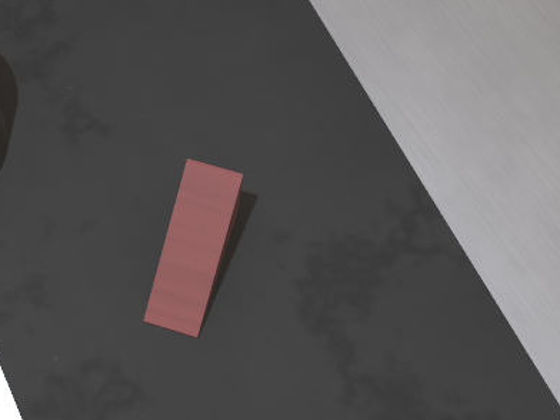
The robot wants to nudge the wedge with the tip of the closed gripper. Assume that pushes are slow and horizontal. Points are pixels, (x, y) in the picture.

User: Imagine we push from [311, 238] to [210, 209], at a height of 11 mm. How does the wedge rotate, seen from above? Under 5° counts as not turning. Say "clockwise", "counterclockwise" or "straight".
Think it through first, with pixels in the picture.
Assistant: In the picture, it goes mostly left.
The center of mass is at [198, 236].
The push's line passes above the center of mass.
Pushing left, above the center of mass, turns it counterclockwise.
Answer: counterclockwise
